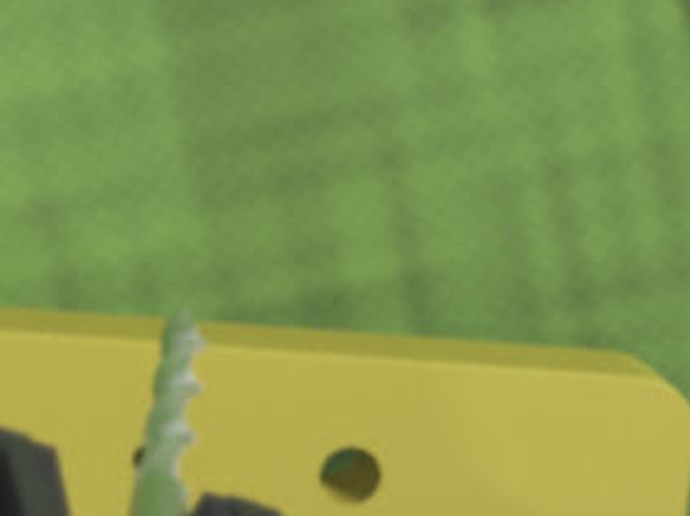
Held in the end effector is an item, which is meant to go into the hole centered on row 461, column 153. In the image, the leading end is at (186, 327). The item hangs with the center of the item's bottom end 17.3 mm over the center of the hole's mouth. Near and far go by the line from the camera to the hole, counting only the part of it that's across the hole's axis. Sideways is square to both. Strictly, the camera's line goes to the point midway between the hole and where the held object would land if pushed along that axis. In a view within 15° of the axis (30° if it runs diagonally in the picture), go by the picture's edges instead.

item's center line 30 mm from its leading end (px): (162, 484)
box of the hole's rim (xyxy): [131, 440, 175, 482]
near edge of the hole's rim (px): (144, 442)
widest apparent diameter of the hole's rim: 44 px
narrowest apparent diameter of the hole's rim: 42 px
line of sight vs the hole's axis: 24°
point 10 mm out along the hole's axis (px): (173, 509)
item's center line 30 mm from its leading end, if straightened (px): (271, 482)
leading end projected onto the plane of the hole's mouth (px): (151, 263)

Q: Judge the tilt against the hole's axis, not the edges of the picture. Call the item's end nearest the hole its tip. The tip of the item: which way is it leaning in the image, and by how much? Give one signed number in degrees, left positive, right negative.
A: -12°

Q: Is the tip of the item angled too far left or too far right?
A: Too far right

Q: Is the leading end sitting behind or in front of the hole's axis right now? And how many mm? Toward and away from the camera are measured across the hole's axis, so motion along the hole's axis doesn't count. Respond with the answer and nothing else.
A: in front, 17.1 mm
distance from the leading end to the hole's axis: 18.6 mm
